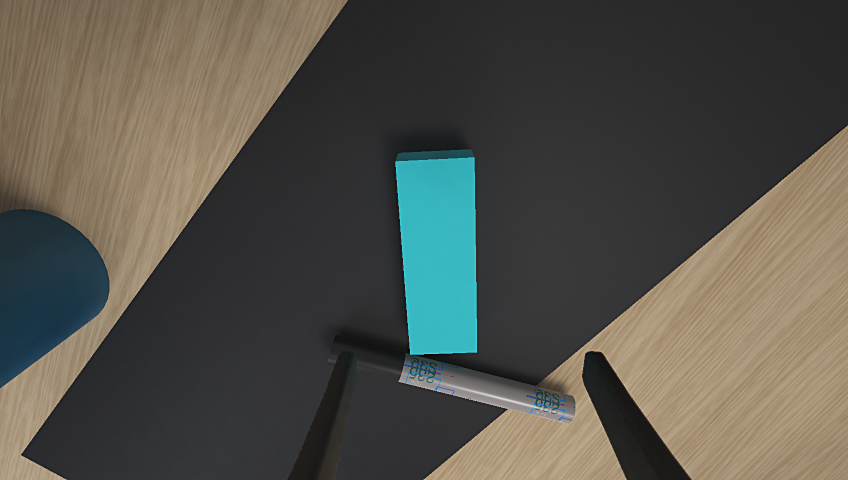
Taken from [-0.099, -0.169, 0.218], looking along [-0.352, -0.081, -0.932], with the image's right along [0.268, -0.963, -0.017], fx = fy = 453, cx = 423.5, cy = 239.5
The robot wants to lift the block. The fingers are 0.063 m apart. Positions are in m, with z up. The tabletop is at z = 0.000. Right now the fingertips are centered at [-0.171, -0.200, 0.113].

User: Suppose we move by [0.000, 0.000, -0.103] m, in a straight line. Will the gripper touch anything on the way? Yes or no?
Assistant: No

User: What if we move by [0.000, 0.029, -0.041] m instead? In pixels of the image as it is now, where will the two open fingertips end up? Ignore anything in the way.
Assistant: [296, 275] and [471, 275]

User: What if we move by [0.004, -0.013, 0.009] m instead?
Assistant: [404, 386] and [647, 387]

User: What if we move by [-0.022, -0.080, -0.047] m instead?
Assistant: [555, 383] and [711, 384]

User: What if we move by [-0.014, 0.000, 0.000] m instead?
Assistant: [346, 403] and [564, 404]
